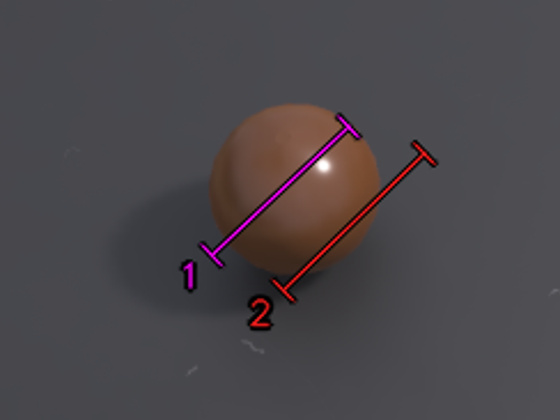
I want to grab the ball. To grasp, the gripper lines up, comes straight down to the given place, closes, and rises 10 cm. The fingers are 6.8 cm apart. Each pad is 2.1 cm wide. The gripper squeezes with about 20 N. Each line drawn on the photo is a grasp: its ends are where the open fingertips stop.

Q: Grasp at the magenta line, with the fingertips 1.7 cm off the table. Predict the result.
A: It's held firmly, and lifts cleanly.
